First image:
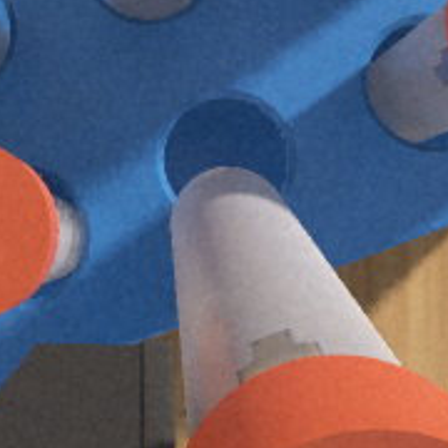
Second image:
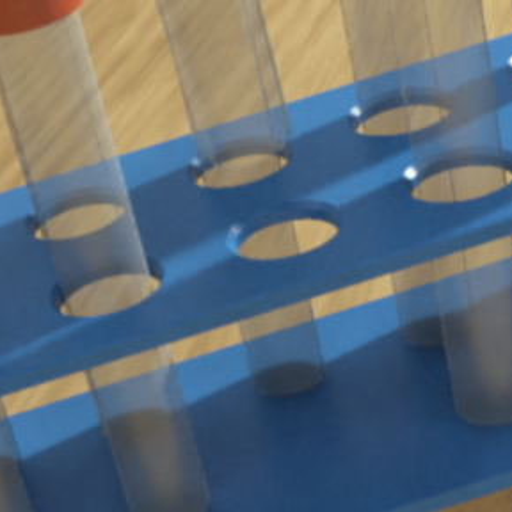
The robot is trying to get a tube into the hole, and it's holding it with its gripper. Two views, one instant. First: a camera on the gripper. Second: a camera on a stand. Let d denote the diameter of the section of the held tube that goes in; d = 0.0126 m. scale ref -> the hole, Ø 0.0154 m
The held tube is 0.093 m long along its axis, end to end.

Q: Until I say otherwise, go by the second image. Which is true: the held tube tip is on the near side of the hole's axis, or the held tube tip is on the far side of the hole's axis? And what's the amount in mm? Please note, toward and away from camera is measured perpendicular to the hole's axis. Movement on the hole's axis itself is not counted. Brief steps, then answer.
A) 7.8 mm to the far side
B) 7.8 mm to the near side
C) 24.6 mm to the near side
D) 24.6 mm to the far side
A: Tip at [246, 143], hole at [284, 228]
Gap along the axis ≈ 17.8 mm
Pushed straight in, it lands at [272, 257]
Its miss has a component of 25.3 px to the near side
Scale that way ≈ 3.23 px/mm
Offset = 25.3 / 3.23 = 7.8 mm
Answer: B
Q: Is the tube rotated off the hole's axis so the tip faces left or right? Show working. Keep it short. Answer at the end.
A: Tip at [246, 143]
10 mm back along its center line: [229, 81]
If it were straight, that would be at [231, 74]
The difference has a component of 2.9 px left
At about 7.65 px/mm, that's 2.9 / 7.65 = 0.4 mm
Its rear end leans asin(0.4 / 10) = 2° that way, so its tip points right
Answer: Right
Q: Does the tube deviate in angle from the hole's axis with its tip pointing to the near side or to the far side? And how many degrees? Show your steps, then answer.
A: If it were straight, the tube would be seen about 66° from end-on
It's seen about 56° from end-on
Its rear end leans 66 - 56 = 10° to the near side, so its tip points to the far side
Answer: 10 degrees to the far side
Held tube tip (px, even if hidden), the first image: [228, 223]
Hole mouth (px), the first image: [226, 158]
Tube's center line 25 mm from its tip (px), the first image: [245, 268]
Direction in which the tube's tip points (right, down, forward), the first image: [0.05, 0.02, 1.00]
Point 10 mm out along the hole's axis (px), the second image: [270, 166]
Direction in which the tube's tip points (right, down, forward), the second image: [0.27, 0.70, 0.66]
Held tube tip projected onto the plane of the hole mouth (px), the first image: [219, 226]
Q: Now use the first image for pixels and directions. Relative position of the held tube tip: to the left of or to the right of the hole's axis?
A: Left
